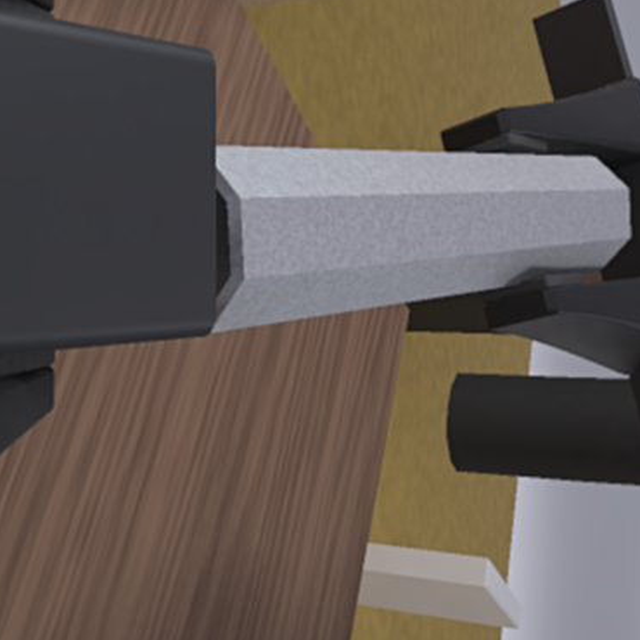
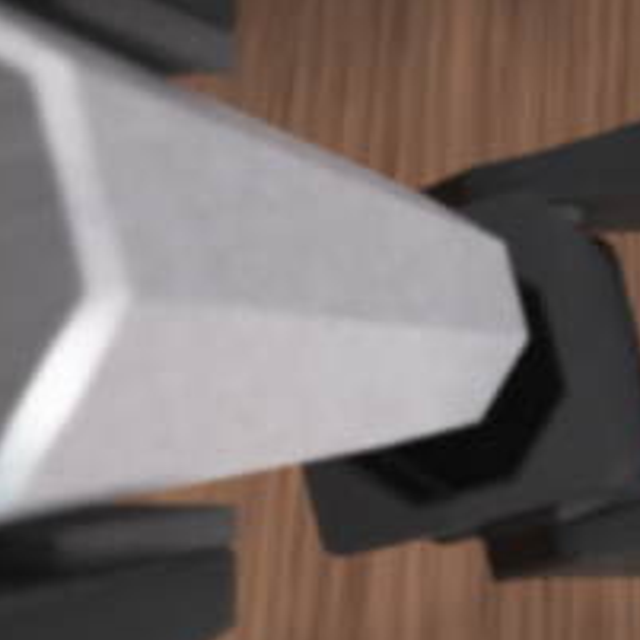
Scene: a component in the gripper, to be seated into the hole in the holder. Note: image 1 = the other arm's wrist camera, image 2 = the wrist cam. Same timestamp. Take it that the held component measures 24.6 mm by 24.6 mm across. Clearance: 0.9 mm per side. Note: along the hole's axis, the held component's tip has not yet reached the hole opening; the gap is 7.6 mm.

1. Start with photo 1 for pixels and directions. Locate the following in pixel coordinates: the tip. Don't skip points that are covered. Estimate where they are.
x=172, y=240
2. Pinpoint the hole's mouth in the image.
x=125, y=197
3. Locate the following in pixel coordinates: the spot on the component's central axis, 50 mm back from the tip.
x=399, y=226
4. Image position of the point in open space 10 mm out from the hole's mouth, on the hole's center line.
x=185, y=199
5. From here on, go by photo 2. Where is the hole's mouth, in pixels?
x=433, y=373
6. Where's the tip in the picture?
x=405, y=319
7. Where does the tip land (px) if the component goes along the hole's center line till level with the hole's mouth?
x=422, y=324
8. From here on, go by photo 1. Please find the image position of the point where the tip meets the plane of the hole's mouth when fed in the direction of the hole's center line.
x=126, y=240
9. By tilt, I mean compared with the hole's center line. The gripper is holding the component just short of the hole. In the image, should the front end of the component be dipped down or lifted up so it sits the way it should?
up
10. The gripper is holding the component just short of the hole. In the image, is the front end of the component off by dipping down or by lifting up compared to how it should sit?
down
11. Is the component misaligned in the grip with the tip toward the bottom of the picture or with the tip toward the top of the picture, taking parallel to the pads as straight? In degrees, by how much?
down, 0.9 degrees
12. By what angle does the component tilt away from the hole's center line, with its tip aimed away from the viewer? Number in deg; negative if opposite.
0.3
